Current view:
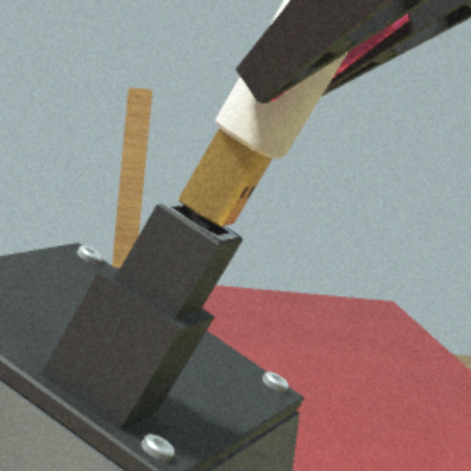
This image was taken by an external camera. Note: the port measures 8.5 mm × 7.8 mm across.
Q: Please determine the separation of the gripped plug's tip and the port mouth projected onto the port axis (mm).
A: 1 mm
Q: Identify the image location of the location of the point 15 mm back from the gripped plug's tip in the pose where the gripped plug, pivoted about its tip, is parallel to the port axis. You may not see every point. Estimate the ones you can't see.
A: (260, 121)
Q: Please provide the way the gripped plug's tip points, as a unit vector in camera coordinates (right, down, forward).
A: [-0.46, 0.80, 0.38]
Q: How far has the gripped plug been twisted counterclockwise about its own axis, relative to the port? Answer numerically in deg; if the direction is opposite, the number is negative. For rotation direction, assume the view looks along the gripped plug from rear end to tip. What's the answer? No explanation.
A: 0.0
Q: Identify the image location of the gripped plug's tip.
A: (206, 212)
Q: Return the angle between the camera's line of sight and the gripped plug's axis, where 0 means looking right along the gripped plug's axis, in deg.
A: 77.8°
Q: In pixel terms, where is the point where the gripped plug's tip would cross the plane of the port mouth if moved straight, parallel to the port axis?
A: (202, 220)
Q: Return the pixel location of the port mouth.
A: (202, 220)
